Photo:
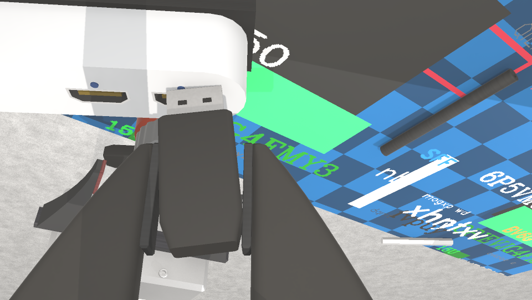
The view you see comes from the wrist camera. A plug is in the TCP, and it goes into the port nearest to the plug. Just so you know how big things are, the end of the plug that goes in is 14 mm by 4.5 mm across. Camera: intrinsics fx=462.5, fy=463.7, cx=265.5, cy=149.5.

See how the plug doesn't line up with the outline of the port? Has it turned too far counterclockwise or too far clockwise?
counterclockwise
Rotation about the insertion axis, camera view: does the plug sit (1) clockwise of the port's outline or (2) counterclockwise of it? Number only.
2
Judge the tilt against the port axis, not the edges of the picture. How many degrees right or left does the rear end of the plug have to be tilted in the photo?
7.0° left.
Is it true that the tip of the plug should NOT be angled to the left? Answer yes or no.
yes
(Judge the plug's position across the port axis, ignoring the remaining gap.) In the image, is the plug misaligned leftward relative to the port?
No
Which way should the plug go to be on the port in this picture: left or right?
left
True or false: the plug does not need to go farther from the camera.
False
